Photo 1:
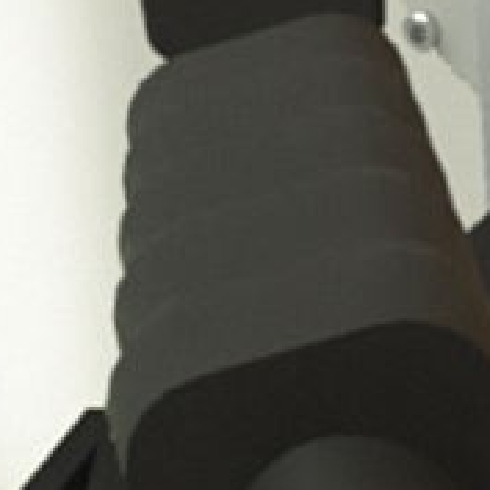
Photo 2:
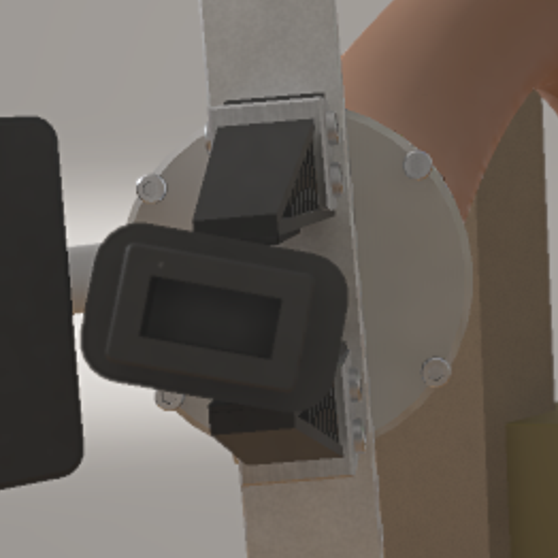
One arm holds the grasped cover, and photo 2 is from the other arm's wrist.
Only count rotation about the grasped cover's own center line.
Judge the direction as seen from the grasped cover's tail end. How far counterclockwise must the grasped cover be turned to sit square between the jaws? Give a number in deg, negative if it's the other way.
-16
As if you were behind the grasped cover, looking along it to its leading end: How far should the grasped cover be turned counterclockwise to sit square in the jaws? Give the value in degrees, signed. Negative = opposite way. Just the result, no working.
-16
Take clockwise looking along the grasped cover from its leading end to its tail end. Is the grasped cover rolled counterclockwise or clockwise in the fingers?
Clockwise
